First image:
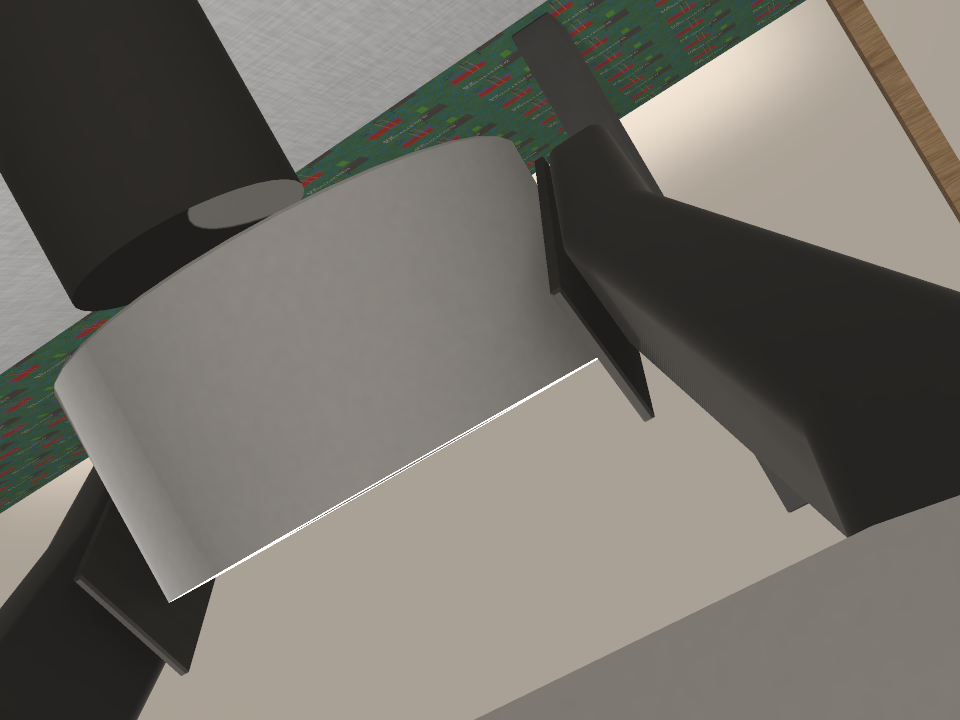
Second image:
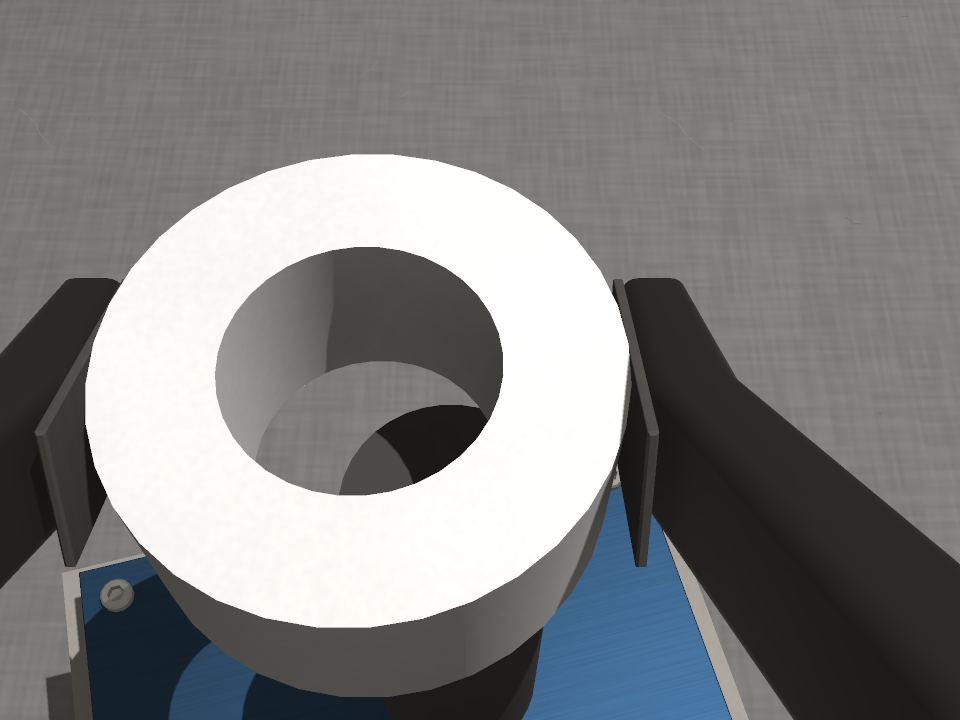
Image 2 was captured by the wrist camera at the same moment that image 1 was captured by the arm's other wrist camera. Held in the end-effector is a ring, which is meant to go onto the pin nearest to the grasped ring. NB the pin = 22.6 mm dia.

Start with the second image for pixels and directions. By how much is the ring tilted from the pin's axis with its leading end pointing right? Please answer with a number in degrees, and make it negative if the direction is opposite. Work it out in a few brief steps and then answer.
Leading end at [376, 466]
10 mm back along its center line: [368, 418]
If it were straight, that would be at [368, 418]
The difference has a component of 0.0 px right
At about 11.27 px/mm, that's 0.0 / 11.27 = 0.0 mm
Its rear end leans asin(0.0 / 10) = 0° that way
So: 0

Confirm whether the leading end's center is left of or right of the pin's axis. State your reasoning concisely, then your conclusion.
Leading end at [376, 466], pin at [449, 502]
Gap along the axis ≈ 6.8 mm
Pushed straight on, it lands at [381, 495]
Its miss has a component of 66.9 px left
Scale that way ≈ 9.9 px/mm
Offset = 66.9 / 9.9 = 6.8 mm
So: Left

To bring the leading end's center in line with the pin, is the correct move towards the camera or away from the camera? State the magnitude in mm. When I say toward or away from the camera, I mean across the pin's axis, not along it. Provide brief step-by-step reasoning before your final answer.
The second image: leading end at [376, 466], pin at [449, 502]
The first image: leading end at [293, 273], pin at [191, 247]
Let g be the gap along the axis, d the offset away from the second image's camera, and s the offset to the right in the second image
s ≈ -6.8 mm
In the second image it looks 3.8 mm out along the axis: 0.4 g + 0.91 d + 0.06 s = 3.8
In the first image it looks 6.0 mm out along the axis: 0.97 g + 0.21 d + 0.14 s = 6.0
Solving: g = 6.8 mm, d = 1.6 mm
So: Towards, 1.6 mm

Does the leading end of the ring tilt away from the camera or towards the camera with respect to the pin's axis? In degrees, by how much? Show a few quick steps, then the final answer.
Leading end at [376, 466]
10 mm back along its center line: [368, 418]
If it were straight, that would be at [368, 418]
The difference has a component of 0.0 px away from the camera
At about 9.91 px/mm, that's 0.0 / 9.91 = 0.0 mm
Its rear end leans asin(0.0 / 10) = 0° that way
So: 0°
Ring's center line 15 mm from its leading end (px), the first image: [377, 422]
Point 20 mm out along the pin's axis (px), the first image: [301, 443]
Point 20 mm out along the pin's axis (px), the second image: [445, 409]
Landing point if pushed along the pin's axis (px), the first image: [255, 206]
